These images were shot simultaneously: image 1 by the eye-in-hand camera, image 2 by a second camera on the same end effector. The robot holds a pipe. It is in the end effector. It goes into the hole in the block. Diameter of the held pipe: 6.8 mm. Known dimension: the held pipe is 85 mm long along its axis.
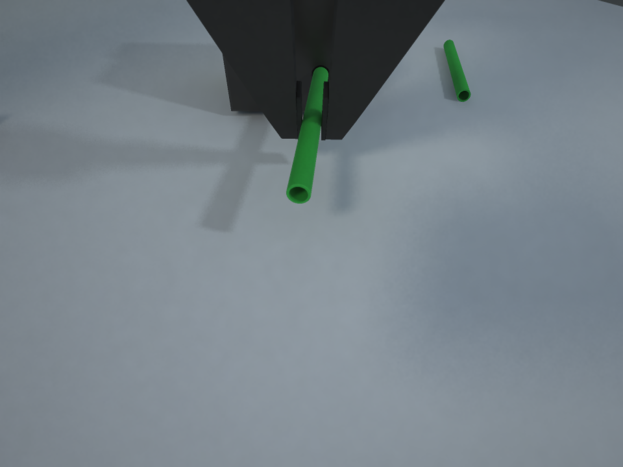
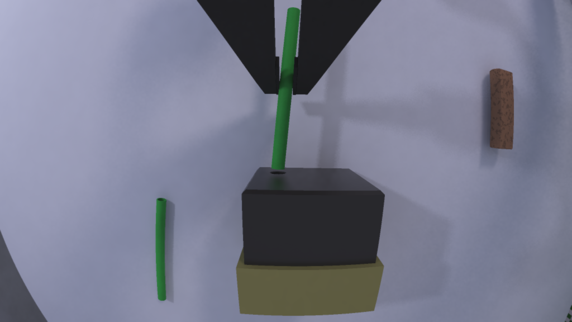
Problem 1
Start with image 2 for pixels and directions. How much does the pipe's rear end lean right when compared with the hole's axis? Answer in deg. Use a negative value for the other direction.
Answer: 5
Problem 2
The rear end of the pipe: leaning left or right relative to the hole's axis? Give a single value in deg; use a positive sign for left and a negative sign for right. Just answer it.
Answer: -5
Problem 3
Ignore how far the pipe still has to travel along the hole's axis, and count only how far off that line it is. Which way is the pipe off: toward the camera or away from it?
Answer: Toward the camera, 1.0 mm.
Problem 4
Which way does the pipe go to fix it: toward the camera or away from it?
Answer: Away from the camera, 1.0 mm.
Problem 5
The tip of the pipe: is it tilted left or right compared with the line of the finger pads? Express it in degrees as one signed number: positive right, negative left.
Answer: -5
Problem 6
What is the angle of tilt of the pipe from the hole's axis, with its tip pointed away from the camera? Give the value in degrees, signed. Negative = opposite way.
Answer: 0
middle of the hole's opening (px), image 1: [320, 75]
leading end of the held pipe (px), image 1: [320, 75]
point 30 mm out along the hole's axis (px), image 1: [321, 105]
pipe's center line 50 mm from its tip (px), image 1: [310, 130]
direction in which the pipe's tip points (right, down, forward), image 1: [0.09, -0.70, 0.71]
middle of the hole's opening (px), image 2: [277, 172]
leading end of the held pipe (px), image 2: [277, 168]
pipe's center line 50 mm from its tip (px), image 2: [287, 71]
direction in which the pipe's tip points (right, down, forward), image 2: [-0.10, 0.99, 0.14]
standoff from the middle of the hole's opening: 2.4 mm
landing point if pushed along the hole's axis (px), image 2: [277, 173]
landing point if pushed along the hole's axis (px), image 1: [320, 73]
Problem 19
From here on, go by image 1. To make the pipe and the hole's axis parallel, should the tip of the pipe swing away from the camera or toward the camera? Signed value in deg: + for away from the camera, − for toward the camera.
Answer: -1
